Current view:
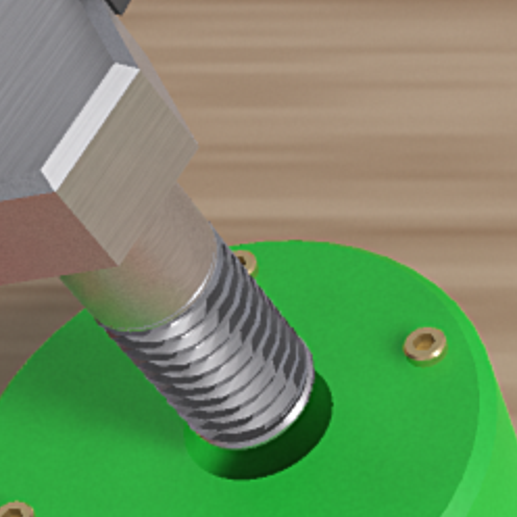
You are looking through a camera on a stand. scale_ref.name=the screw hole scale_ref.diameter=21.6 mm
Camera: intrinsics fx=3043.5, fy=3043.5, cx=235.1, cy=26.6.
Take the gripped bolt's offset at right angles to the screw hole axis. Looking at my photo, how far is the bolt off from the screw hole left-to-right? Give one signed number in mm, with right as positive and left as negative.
+0.7 mm
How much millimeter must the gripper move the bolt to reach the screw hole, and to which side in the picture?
0.7 mm to the left
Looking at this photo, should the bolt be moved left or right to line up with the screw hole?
It should be moved left.
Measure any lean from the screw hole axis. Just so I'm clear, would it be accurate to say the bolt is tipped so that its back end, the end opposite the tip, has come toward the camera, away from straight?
Yes
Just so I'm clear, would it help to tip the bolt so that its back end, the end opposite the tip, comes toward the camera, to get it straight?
No
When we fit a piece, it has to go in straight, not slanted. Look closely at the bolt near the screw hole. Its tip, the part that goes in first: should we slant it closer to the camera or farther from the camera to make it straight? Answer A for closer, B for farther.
A
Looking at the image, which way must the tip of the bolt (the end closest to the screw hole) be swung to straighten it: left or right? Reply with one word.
left
